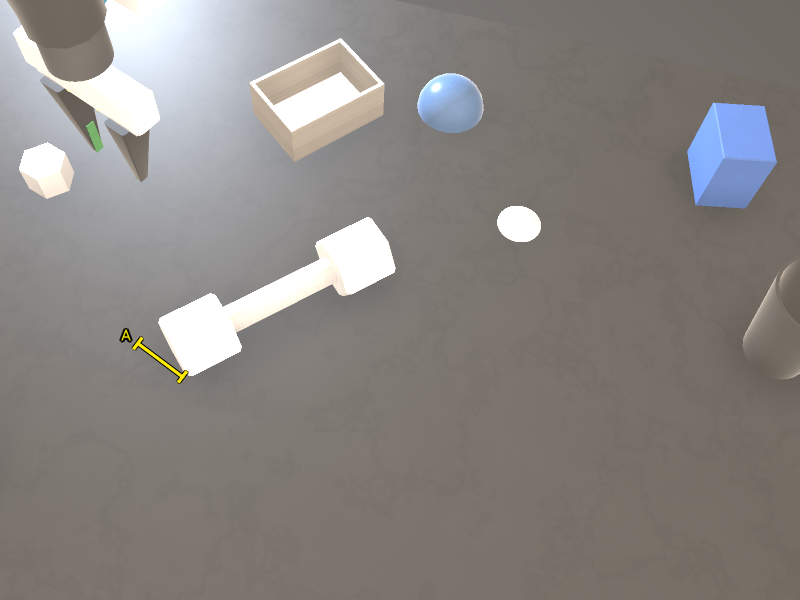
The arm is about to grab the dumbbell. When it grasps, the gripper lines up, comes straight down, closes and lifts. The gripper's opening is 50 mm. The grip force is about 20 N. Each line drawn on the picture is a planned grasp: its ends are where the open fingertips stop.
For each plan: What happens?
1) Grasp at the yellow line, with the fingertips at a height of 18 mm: A finger hits the dumbbell on the way in.
